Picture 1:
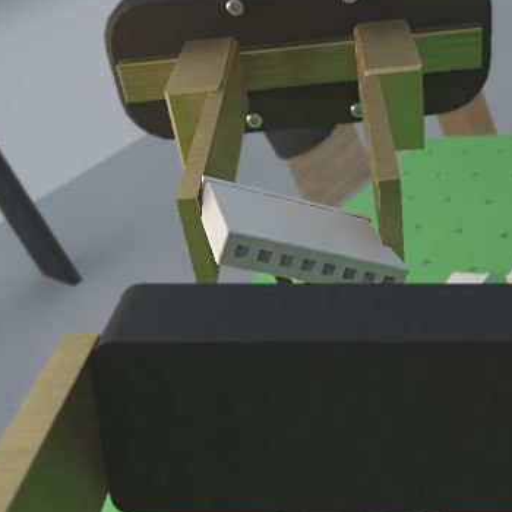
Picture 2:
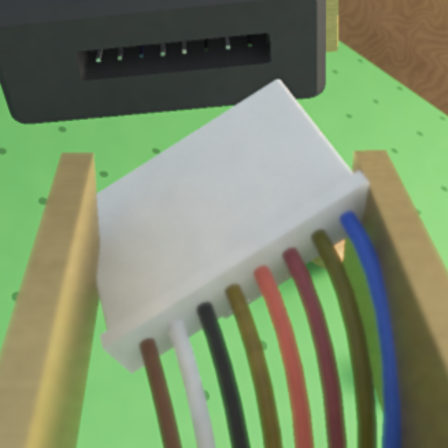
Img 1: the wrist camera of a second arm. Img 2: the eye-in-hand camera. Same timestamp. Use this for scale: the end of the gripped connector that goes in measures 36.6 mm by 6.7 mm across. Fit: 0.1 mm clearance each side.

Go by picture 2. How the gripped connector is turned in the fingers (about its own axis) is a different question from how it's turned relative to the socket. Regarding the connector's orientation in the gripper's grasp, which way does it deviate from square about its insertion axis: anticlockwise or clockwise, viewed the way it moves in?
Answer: Anticlockwise
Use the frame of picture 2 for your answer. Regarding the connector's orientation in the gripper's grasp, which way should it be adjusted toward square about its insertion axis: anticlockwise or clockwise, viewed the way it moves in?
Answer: Clockwise
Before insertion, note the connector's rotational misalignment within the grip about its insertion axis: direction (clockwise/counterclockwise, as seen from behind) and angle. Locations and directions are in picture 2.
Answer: Counterclockwise, 27°
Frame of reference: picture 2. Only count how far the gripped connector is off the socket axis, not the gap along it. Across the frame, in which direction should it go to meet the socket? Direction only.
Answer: left
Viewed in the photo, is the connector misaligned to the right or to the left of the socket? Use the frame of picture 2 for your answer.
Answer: Right
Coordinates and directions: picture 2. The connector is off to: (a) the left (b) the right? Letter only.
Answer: b
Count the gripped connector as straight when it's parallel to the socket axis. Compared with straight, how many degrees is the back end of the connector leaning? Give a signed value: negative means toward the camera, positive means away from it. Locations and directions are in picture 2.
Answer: -3°
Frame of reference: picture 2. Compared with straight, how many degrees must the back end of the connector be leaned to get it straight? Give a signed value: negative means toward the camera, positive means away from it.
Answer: +3°
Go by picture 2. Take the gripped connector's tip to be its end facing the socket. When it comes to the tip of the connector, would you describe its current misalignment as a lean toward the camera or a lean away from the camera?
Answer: Away
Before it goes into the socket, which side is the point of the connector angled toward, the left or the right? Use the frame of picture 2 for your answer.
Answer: It's angled toward the left.
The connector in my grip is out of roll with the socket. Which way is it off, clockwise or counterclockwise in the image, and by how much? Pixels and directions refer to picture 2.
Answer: Counterclockwise, by 21°.
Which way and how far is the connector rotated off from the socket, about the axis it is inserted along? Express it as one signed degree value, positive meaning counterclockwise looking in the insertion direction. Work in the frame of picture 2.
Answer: +21°
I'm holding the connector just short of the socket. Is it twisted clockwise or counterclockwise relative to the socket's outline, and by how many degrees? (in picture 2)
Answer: Counterclockwise, 21 degrees.
